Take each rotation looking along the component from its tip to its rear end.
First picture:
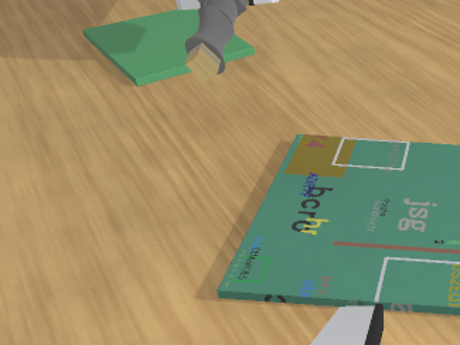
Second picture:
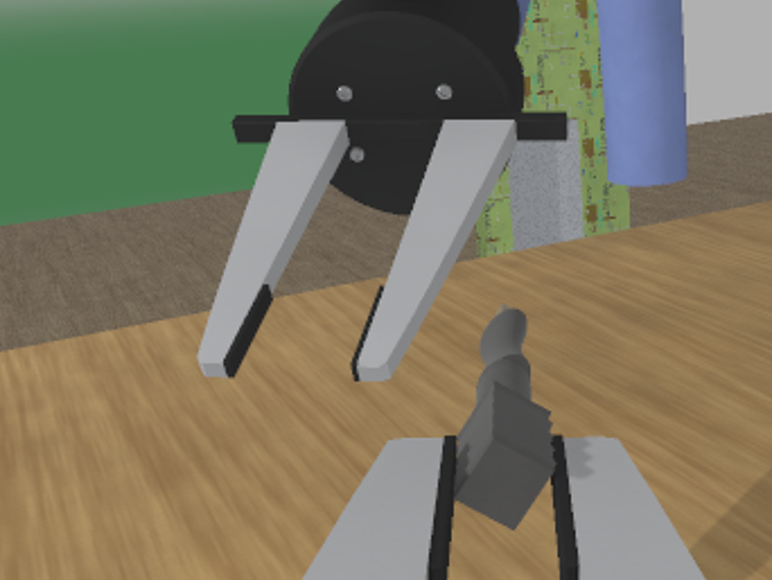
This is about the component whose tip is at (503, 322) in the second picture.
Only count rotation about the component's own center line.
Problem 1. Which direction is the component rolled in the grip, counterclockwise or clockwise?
counterclockwise
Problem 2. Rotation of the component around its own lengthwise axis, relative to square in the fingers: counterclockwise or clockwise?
counterclockwise
